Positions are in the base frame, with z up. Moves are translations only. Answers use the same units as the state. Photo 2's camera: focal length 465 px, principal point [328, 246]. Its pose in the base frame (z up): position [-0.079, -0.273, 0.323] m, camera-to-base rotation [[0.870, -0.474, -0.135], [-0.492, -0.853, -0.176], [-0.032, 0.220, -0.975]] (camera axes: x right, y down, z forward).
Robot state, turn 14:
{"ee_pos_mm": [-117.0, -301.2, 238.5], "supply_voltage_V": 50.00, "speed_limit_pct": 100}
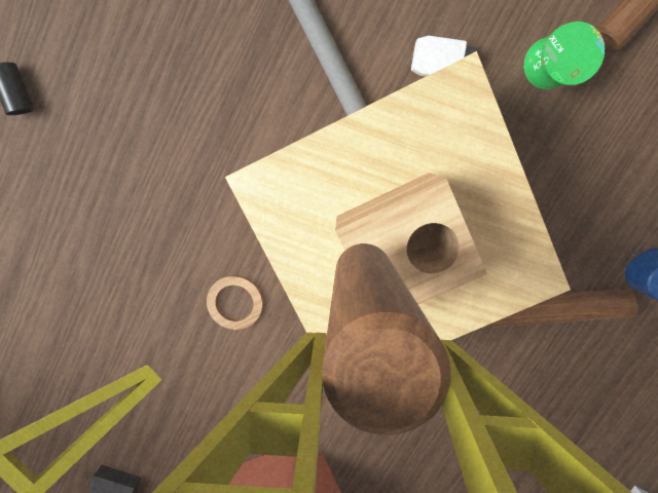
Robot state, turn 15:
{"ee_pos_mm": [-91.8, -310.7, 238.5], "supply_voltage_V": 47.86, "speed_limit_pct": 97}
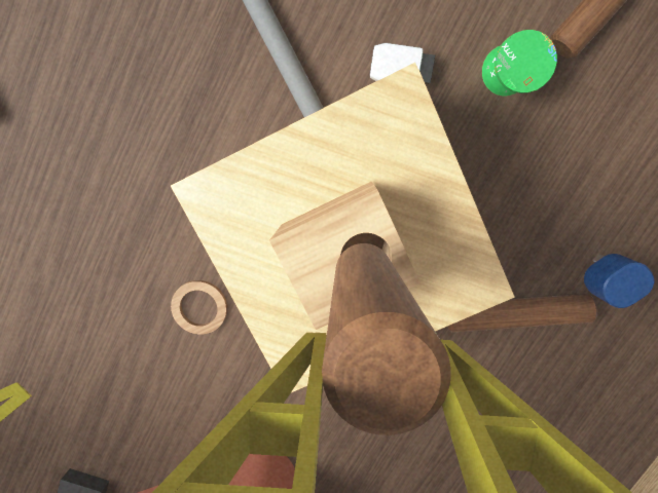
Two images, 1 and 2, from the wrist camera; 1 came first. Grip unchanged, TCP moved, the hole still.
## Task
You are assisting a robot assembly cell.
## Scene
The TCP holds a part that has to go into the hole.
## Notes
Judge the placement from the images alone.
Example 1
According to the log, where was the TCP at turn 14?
[-117.0, -301.2, 238.5]
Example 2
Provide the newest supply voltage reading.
47.86 V
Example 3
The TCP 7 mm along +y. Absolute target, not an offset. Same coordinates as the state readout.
[-91.8, -303.7, 238.5]
